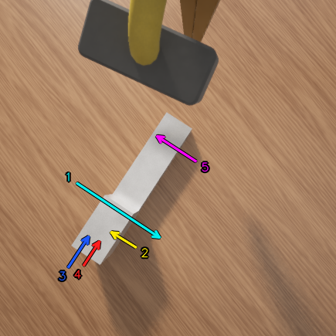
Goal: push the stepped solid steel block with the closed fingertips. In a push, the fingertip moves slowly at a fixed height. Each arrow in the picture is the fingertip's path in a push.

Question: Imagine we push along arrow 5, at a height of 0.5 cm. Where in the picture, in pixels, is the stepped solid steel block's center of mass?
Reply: (127, 199)

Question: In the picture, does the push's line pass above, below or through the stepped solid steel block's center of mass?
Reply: Above it

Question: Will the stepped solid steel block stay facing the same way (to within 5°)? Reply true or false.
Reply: false
